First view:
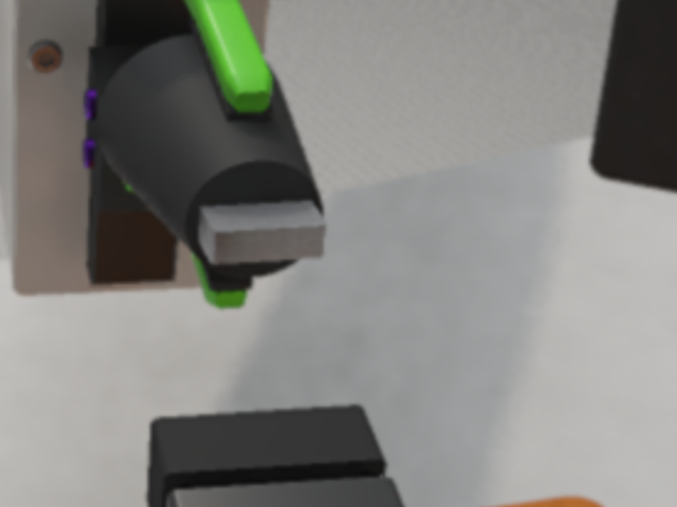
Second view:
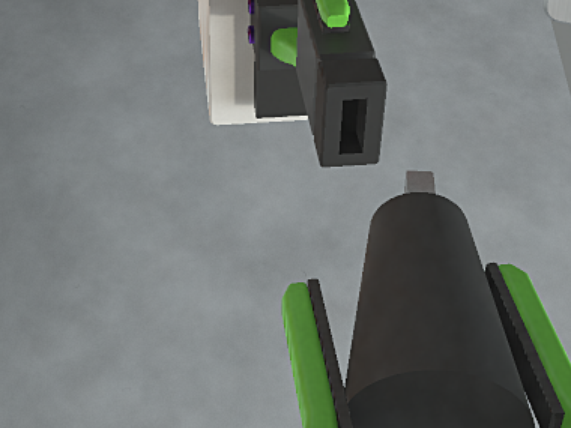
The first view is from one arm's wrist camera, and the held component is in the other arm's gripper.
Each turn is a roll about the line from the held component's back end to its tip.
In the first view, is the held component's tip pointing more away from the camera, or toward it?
toward
